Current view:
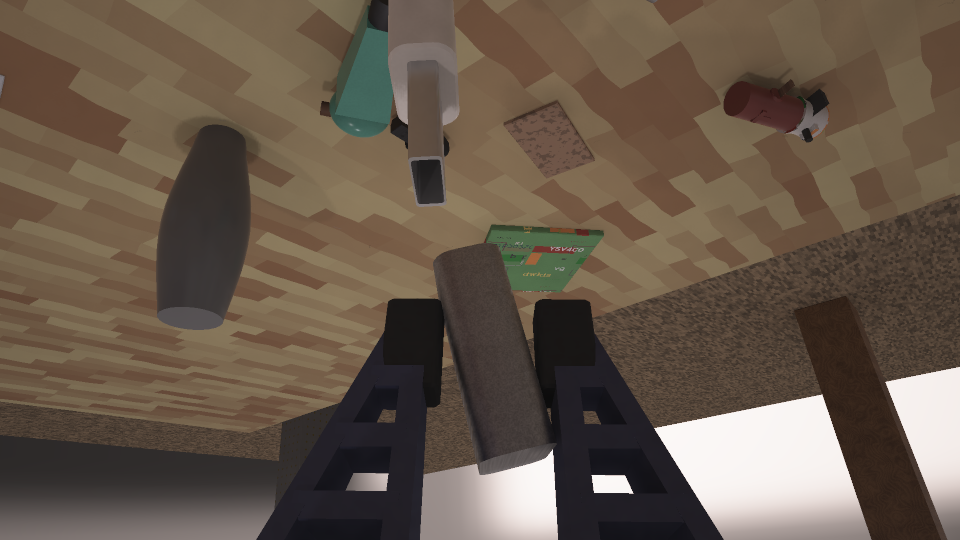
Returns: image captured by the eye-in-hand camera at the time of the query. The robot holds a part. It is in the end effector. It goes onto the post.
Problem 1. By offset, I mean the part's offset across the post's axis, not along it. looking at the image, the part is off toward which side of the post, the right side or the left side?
the right side
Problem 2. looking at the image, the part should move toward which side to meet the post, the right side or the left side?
the left side
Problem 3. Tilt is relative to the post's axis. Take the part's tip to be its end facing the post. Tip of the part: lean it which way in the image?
Right
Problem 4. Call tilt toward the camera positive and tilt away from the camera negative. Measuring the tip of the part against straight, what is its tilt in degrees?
+2°
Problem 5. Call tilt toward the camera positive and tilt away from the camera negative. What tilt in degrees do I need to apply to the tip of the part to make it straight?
-2°
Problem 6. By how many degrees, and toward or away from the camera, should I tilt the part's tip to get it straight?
2 degrees, away from the camera.
